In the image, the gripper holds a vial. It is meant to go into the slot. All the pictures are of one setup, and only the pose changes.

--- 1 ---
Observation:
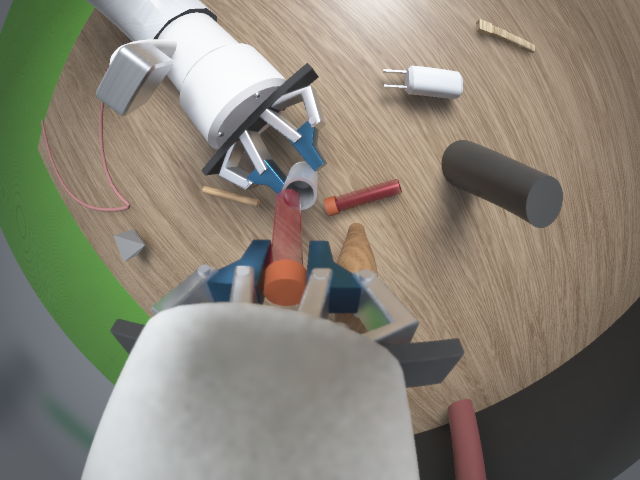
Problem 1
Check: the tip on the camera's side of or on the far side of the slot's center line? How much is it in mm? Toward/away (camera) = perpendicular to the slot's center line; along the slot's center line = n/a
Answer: far side, 3.5 mm

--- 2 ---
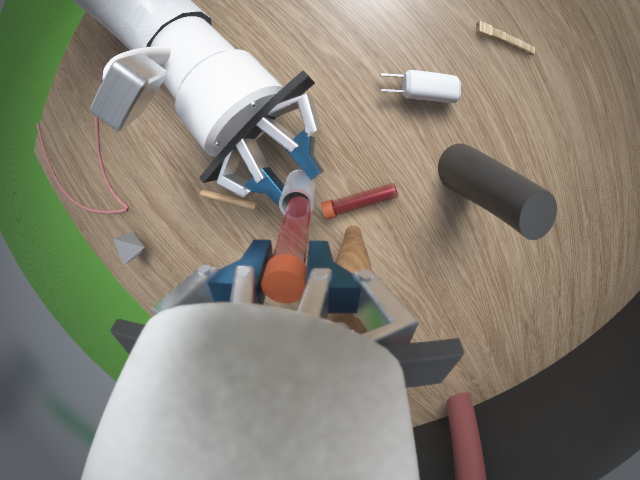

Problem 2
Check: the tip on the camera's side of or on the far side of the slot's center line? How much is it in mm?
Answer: far side, 0.4 mm

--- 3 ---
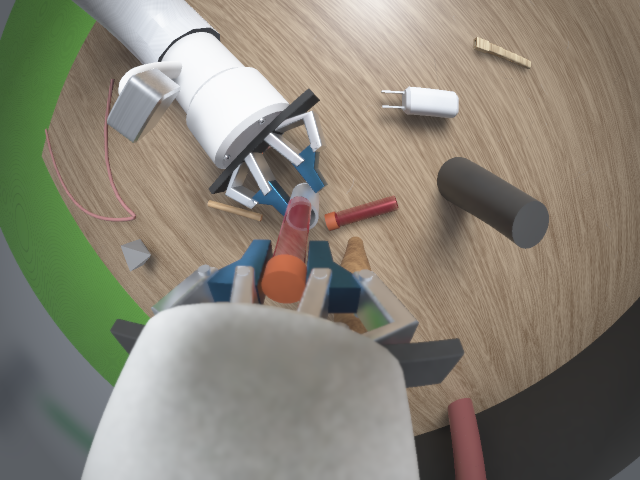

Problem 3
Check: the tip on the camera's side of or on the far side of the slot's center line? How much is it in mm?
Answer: camera's side, 8.9 mm

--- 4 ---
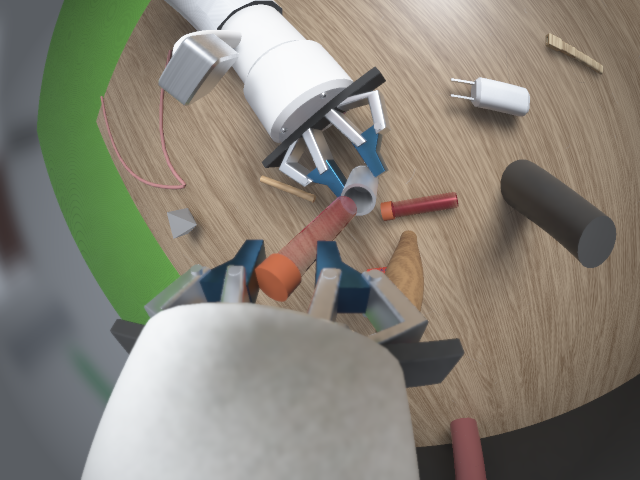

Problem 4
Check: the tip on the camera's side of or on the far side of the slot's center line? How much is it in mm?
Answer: far side, 2.7 mm

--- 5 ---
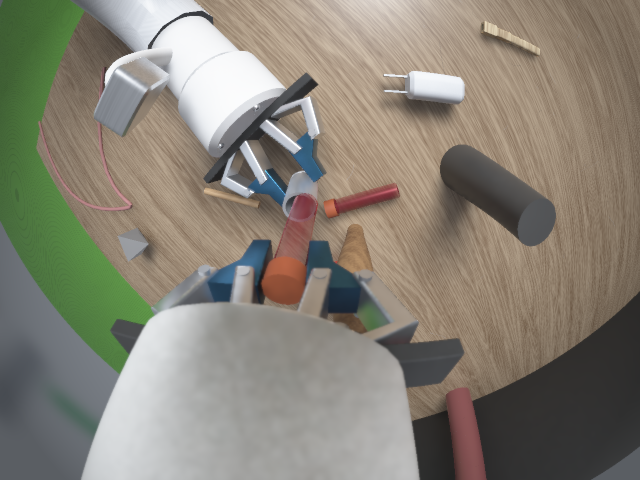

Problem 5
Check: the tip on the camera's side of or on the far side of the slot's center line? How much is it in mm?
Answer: camera's side, 4.9 mm

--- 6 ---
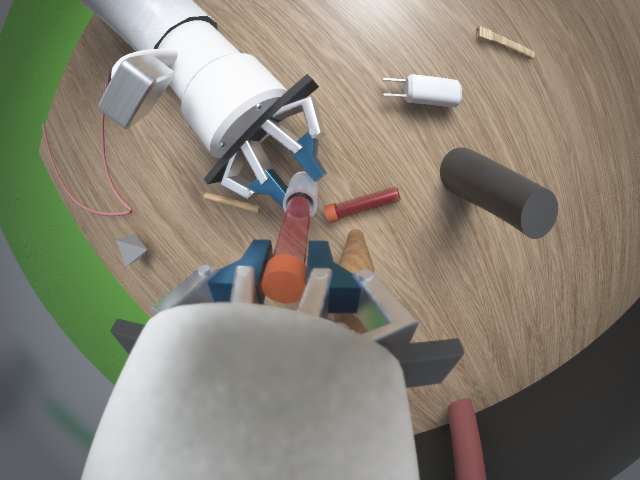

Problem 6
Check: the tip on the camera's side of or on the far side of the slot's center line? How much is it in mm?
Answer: 0.0 mm

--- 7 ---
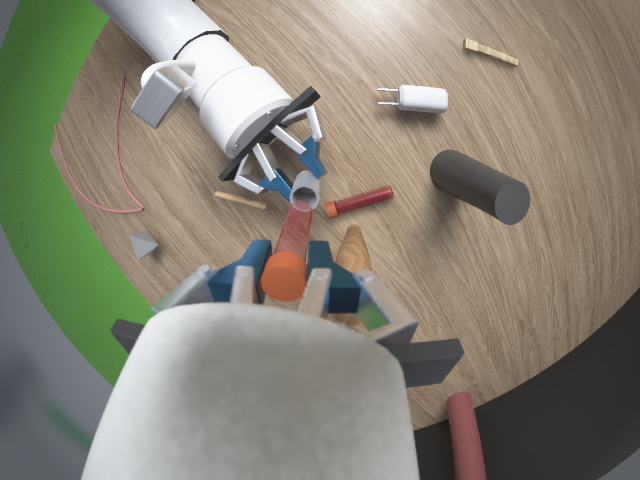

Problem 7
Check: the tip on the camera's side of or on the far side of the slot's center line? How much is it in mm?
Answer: camera's side, 3.4 mm

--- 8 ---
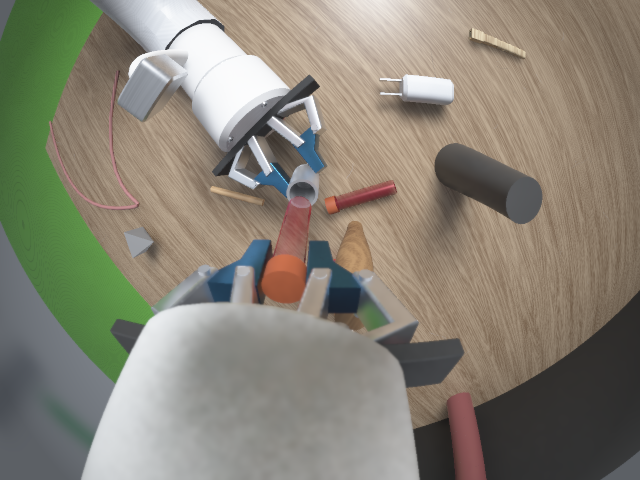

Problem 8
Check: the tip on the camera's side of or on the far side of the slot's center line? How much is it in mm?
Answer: far side, 0.5 mm
